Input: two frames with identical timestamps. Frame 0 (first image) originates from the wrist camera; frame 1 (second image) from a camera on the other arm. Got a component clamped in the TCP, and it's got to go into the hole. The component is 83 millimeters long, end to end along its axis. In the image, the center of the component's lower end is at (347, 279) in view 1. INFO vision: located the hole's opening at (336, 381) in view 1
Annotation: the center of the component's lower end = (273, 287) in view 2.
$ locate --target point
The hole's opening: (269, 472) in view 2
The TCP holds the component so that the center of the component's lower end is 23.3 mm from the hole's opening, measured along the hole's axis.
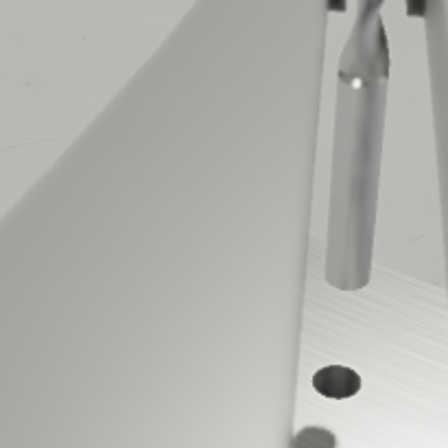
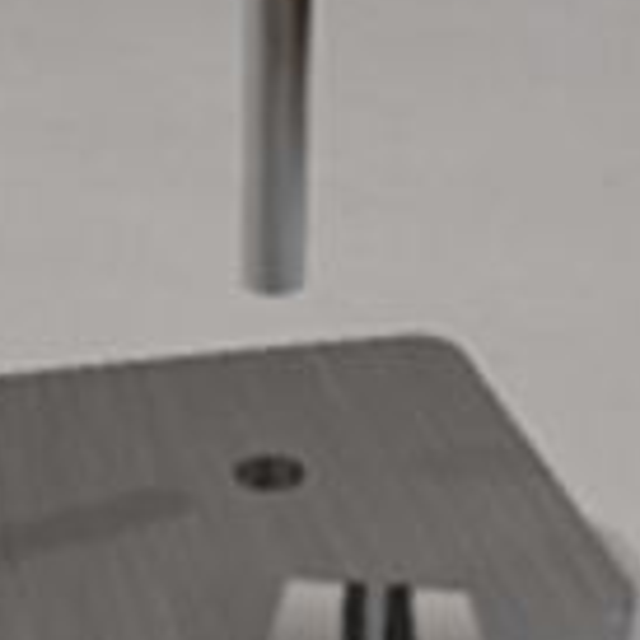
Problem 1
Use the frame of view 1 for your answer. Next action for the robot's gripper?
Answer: It's lined up and straight, so guide it straight in.
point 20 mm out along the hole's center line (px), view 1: (343, 294)
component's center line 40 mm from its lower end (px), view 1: (364, 52)
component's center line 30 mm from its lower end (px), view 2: (278, 18)
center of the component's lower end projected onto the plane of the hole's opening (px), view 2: (270, 474)
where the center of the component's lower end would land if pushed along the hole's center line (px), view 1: (338, 382)
